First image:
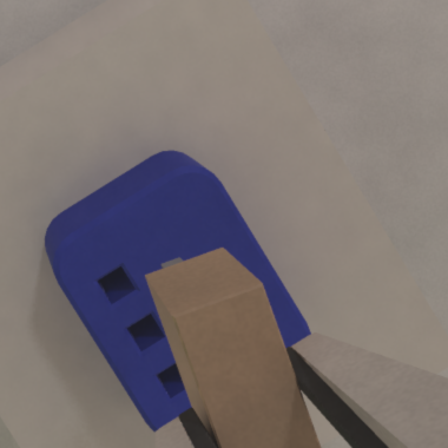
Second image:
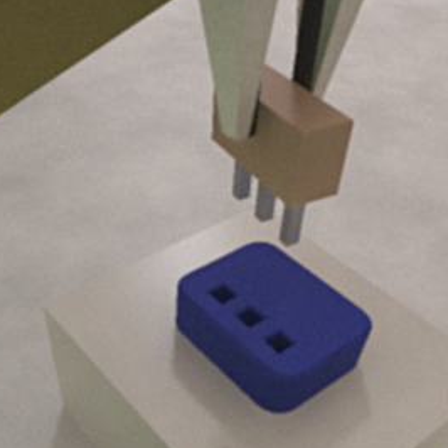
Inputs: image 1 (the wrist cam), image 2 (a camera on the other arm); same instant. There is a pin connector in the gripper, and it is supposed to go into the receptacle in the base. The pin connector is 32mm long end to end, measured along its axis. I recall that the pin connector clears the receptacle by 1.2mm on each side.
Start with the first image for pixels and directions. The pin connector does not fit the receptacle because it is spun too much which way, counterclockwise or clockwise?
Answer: clockwise

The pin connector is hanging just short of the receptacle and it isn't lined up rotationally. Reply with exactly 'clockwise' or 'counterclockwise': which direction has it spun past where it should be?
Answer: clockwise

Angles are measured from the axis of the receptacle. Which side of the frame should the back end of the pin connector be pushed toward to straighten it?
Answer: Right

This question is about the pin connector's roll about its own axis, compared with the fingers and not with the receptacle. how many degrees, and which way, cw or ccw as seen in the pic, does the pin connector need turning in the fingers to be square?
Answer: 12° ccw

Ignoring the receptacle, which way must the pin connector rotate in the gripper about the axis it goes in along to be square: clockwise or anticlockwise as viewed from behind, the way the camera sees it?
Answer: anticlockwise

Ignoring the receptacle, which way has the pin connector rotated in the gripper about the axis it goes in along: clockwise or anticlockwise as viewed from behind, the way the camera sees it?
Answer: clockwise

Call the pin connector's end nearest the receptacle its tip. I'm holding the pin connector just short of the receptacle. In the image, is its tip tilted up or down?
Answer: Down

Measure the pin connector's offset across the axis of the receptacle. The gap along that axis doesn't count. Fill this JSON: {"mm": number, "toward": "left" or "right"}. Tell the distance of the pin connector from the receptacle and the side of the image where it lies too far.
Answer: {"mm": 2.3, "toward": "right"}

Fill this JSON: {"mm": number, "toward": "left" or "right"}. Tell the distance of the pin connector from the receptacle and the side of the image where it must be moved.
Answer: {"mm": 2.3, "toward": "left"}

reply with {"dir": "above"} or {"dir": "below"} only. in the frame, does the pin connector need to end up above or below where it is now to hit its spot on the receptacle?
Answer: {"dir": "below"}

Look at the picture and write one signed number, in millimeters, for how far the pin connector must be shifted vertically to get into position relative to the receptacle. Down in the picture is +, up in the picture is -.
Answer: +11.4 mm

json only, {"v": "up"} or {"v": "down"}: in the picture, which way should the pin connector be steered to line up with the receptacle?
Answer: {"v": "down"}
